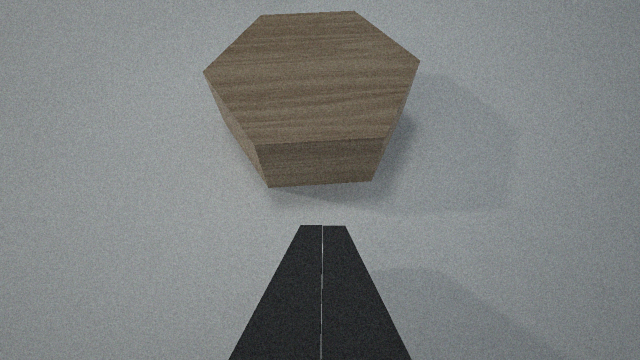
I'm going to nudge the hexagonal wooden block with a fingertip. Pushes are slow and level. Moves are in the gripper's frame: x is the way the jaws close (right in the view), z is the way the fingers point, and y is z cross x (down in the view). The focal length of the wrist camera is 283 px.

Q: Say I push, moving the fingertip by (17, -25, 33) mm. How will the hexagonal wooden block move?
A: It slides, and turns counterclockwise by about 15° (seen from above).

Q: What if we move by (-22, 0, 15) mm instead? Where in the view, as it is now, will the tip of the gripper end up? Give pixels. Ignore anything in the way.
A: (260, 211)

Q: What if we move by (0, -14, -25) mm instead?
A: (322, 253)
